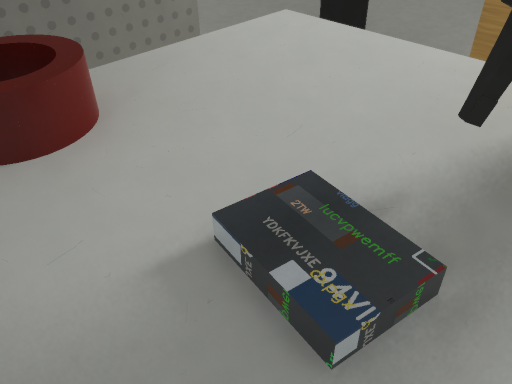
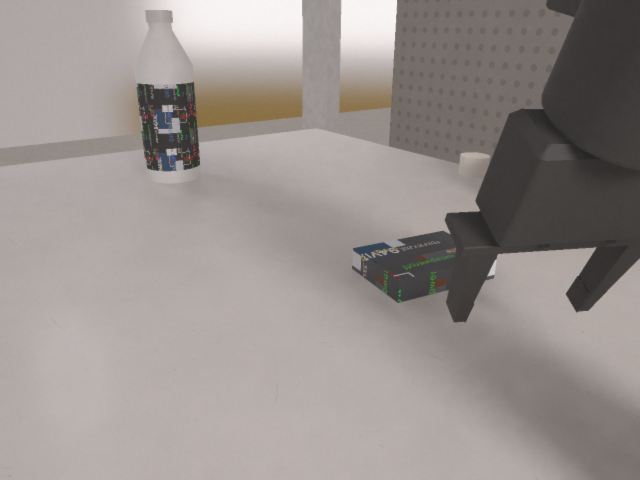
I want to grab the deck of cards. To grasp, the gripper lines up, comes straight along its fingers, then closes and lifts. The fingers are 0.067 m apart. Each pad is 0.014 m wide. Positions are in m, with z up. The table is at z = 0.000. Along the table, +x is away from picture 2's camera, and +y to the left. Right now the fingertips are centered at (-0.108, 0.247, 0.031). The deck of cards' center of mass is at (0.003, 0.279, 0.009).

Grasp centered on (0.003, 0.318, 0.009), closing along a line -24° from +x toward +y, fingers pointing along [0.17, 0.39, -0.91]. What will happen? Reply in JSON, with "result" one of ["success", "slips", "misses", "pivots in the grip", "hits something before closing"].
{"result": "hits something before closing"}
